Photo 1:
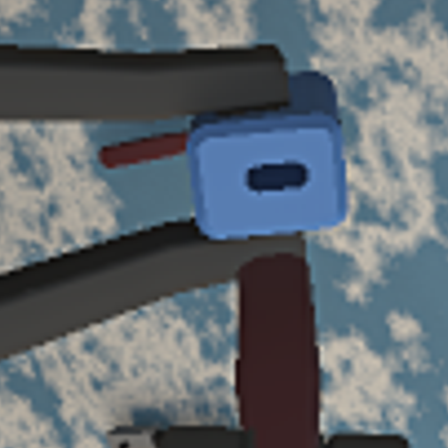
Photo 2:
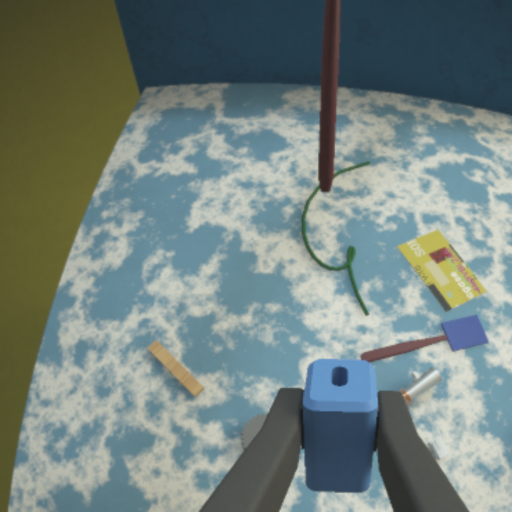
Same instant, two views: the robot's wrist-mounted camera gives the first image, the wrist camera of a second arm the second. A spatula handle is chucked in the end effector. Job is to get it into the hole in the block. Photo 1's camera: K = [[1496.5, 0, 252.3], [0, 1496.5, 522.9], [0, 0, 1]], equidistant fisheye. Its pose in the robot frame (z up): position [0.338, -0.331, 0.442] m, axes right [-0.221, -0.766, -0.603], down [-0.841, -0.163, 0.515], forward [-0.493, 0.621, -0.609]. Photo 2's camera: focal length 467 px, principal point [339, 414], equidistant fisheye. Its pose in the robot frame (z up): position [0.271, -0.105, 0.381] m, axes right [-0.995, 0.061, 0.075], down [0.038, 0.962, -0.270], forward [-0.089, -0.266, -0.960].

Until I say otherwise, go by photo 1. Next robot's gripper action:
Turn the spatula handle 2° clockwise, as seen from its rear end. Move the spatula handle 1 mm right and 5 mm away from the camera. Then slide it straight in.
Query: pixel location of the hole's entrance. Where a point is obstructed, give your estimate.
[276, 177]
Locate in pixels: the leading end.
[273, 261]
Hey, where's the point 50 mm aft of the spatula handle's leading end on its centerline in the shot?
[280, 417]
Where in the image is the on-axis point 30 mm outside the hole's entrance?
[276, 230]
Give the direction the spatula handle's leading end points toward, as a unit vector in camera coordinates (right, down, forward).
[0.00, -0.52, 0.85]
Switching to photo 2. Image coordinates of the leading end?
[325, 190]
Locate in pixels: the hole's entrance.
[339, 376]
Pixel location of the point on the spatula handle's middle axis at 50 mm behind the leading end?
[332, 8]
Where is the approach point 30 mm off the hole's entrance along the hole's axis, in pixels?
[342, 288]
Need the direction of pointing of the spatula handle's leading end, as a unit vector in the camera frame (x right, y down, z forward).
[-0.04, 0.81, 0.59]
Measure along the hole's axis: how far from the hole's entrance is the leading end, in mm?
58 mm
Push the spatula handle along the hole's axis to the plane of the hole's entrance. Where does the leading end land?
[323, 375]
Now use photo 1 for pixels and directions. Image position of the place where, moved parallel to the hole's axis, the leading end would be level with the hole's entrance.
[273, 150]
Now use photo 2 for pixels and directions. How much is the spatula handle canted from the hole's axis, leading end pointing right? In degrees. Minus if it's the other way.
-1
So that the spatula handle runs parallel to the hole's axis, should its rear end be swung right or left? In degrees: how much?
left, 1°
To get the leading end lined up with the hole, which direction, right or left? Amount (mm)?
right, 5 mm
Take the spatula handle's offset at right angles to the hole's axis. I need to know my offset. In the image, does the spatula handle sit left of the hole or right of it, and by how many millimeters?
Left of it, 5 mm
